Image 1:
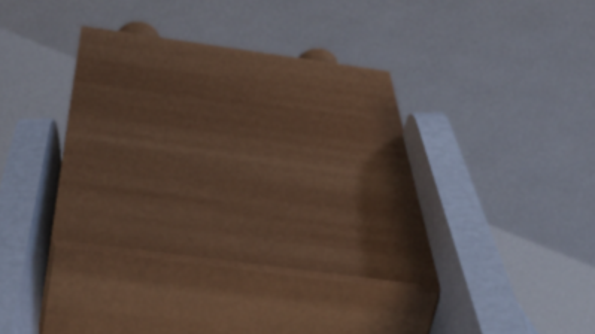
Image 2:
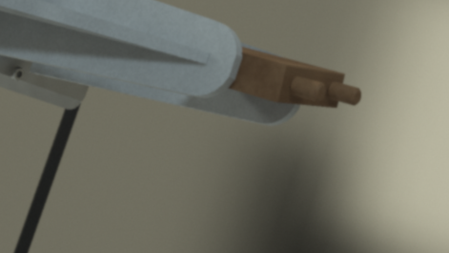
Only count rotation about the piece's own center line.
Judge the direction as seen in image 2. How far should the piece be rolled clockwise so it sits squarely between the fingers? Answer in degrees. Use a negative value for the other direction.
+10
